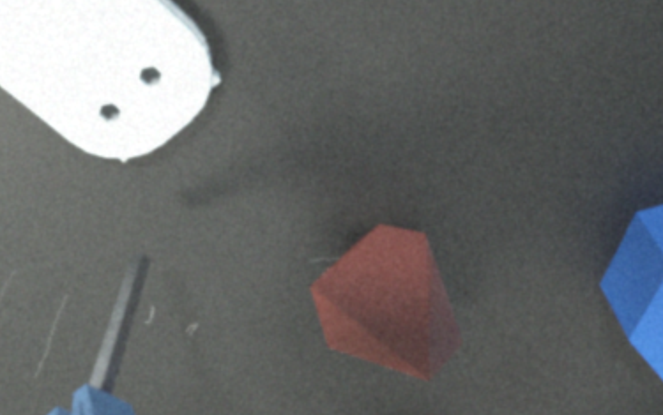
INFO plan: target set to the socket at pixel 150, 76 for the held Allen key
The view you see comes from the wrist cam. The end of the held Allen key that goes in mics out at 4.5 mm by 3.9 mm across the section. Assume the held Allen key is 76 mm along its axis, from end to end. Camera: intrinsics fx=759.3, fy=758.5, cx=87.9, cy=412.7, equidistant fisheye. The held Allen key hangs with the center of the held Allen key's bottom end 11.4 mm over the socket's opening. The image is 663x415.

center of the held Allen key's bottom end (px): x=140, y=260
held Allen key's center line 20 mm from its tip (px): x=123, y=317
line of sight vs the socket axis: 23.1°
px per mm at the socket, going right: 5.4
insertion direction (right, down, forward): [0.12, -0.75, 0.66]
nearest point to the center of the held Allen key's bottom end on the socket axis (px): x=147, y=101
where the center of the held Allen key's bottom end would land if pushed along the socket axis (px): x=144, y=228
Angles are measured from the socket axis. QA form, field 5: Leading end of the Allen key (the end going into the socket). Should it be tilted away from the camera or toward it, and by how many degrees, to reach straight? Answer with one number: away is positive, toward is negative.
-4.8°
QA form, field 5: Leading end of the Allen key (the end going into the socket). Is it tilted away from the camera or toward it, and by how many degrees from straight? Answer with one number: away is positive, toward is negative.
4.8°
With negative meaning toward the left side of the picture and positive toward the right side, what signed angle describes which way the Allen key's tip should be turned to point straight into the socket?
-5.9°
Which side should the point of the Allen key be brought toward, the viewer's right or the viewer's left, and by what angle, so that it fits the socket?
The viewer's left, 5.9°
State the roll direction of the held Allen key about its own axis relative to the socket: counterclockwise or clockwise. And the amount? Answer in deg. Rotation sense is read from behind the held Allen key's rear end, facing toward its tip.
4.0° counterclockwise
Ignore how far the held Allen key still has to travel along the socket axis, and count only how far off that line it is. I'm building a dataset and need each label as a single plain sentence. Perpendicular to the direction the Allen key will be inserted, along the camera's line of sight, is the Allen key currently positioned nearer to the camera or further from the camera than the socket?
It is positioned further from the camera.
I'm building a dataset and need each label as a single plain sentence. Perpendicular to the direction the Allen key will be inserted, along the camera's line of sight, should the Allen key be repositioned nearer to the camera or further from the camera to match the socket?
It should be repositioned nearer to the camera.
